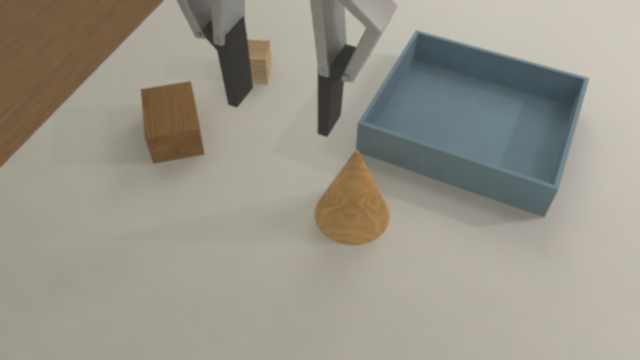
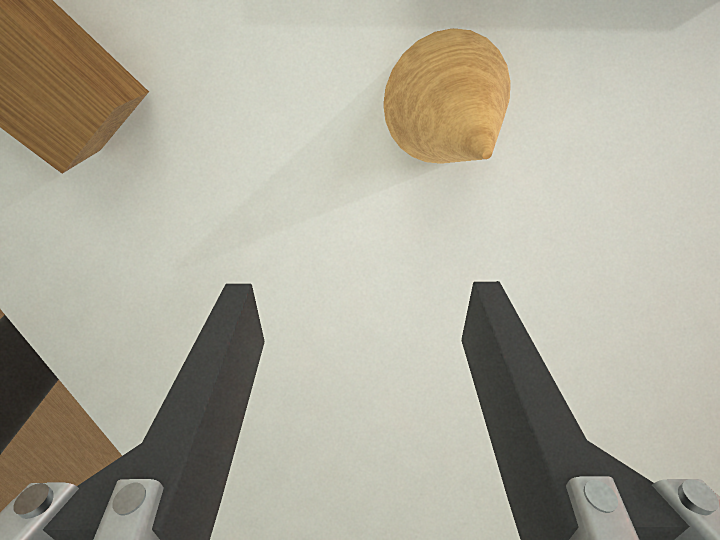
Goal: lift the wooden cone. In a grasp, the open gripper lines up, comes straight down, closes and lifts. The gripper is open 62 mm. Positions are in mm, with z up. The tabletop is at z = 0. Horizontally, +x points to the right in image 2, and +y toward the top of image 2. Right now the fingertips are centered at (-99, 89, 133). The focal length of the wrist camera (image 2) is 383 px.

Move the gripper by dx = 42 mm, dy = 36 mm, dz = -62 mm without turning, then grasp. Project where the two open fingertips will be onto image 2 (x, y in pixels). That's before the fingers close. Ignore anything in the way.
(391, 130) and (557, 129)

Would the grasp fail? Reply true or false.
false
